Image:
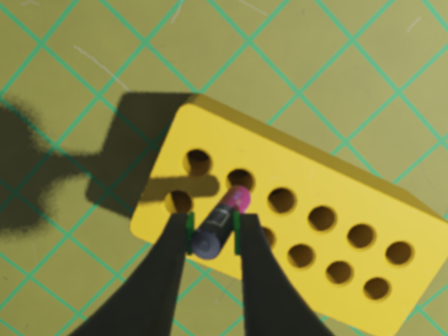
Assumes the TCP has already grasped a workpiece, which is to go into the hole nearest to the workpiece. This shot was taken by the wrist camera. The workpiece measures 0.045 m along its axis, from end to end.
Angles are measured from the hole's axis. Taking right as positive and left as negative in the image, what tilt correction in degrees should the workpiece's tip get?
-15°
